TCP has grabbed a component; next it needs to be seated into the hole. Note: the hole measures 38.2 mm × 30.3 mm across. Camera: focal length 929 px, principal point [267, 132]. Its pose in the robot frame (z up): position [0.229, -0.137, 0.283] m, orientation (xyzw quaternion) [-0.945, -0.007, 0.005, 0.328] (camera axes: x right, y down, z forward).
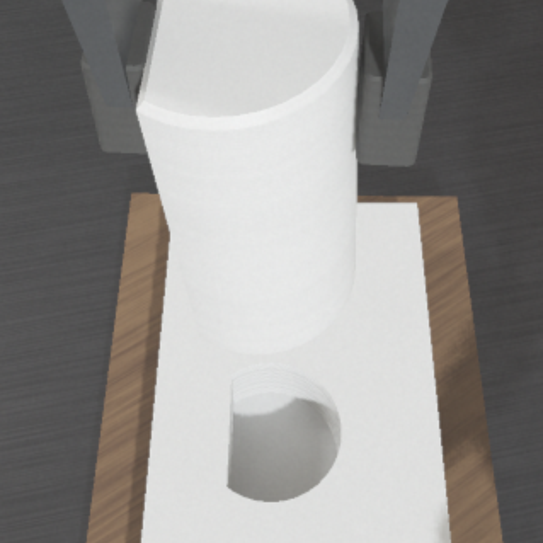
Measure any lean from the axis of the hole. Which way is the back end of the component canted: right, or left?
It's canted left.
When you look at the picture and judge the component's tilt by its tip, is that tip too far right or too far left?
The tip is too far right.
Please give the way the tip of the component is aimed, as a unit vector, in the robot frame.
[0.06, 0.00, -1.00]
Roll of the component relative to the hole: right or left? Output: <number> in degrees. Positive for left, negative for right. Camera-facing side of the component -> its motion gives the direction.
3
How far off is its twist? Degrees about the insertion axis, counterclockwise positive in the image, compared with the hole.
-3
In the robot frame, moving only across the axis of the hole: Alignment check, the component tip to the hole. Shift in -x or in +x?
+x
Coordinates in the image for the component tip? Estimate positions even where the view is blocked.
[261, 269]
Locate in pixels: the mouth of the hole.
[270, 429]
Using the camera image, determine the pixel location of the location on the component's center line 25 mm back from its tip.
[250, 197]
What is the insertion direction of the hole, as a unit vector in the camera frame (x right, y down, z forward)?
[0.00, 0.62, 0.78]
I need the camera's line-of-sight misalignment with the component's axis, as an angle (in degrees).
30
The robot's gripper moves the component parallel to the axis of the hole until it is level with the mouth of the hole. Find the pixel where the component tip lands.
[264, 431]
